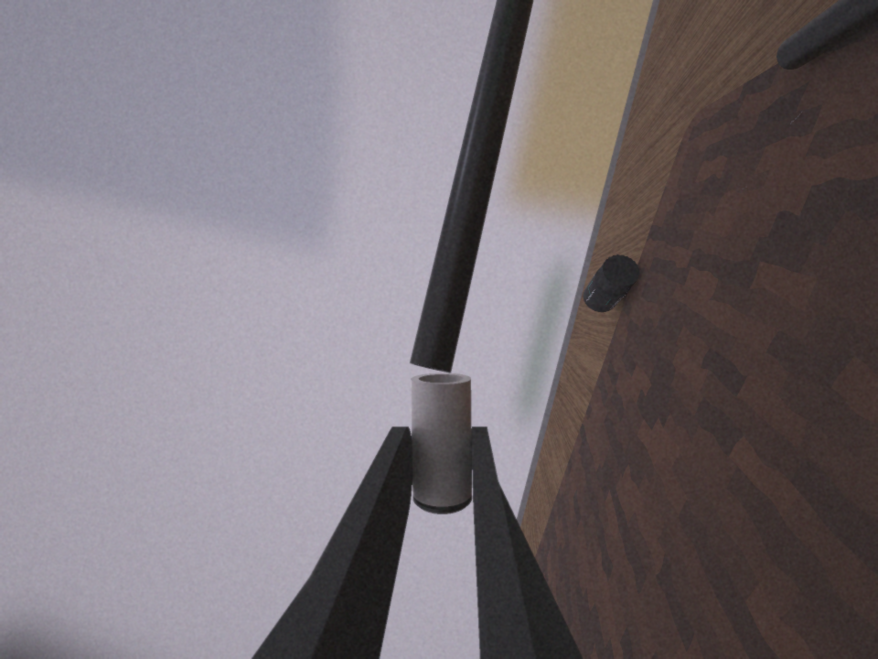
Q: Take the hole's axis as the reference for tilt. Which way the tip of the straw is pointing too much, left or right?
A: It points too much to the left.
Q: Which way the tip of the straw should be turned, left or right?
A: It should be turned to the right.
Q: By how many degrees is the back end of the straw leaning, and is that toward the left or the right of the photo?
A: 14°, toward the right.
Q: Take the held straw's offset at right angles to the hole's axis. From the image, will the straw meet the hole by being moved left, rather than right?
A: No
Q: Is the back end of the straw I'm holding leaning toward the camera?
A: No.
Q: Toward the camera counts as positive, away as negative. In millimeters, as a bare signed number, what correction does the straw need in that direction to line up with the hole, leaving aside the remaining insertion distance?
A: -8
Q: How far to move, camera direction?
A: 8 mm away from the camera.
